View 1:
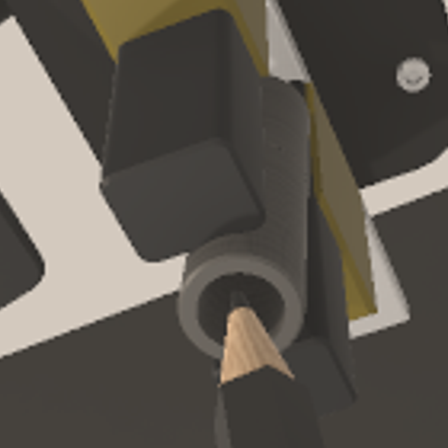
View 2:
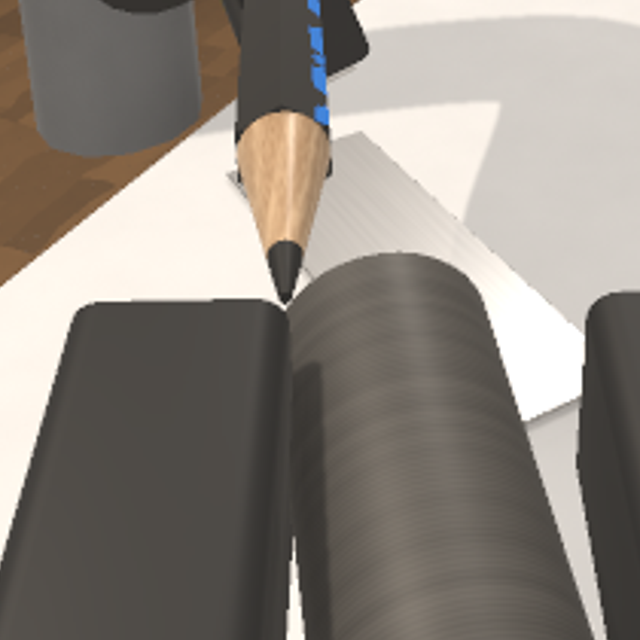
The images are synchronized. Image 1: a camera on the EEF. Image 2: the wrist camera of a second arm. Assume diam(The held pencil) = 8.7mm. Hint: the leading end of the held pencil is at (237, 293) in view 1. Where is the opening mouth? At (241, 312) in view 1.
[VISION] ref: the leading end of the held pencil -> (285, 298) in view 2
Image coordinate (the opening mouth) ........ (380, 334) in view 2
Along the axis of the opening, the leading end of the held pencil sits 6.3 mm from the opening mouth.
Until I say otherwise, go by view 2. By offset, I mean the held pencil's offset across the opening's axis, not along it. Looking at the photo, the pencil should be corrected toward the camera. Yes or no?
Yes
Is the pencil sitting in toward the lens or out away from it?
out
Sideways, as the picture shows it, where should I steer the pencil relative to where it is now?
Further right
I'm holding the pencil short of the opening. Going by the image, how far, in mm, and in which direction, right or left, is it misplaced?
5 mm, left
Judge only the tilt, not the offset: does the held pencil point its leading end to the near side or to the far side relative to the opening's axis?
near side
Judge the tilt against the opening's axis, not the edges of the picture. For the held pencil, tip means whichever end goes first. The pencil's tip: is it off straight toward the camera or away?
Toward, by 9°.
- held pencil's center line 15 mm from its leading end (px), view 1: (255, 381)
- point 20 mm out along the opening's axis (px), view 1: (229, 424)
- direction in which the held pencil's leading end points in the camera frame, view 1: [-0.20, -0.54, 0.82]
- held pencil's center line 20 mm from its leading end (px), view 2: (283, 147)
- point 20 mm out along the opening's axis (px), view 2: (337, 135)
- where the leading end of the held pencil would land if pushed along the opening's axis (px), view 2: (295, 372)
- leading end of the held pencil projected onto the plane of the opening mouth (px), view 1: (240, 263)
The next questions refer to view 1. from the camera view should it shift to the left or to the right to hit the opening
to the right
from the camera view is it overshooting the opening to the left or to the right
to the left
